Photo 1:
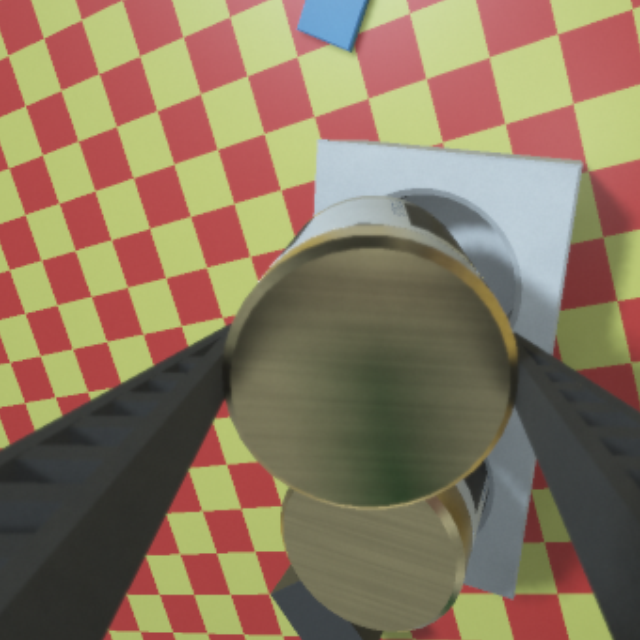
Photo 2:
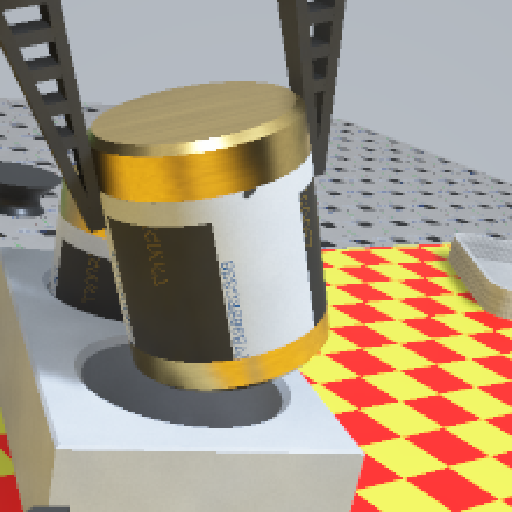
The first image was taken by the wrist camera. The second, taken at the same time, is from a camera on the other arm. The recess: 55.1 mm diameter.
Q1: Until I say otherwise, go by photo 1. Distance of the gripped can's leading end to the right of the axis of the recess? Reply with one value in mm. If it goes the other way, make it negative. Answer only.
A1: -11.4

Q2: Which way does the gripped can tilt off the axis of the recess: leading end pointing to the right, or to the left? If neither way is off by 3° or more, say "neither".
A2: Left

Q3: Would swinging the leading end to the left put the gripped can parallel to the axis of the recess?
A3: No

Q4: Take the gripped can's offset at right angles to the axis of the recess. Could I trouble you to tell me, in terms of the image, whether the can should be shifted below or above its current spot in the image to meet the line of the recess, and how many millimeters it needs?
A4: Below, 1.5 mm
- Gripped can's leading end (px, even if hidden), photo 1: [374, 287]
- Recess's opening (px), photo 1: [422, 286]
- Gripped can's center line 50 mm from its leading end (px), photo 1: [372, 354]
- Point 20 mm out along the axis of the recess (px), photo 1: [402, 304]
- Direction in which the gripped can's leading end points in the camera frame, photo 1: [-0.03, -0.23, 0.97]
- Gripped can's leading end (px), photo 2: [231, 344]
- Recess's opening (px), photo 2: [184, 377]
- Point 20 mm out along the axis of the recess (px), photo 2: [196, 308]
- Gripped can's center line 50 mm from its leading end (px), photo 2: [202, 166]
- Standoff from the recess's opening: 10.5 mm
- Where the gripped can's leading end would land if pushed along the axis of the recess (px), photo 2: [225, 379]
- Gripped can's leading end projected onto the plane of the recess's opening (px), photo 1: [386, 278]

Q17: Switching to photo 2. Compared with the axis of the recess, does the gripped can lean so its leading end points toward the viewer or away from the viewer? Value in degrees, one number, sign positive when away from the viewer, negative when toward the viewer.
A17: 7.3
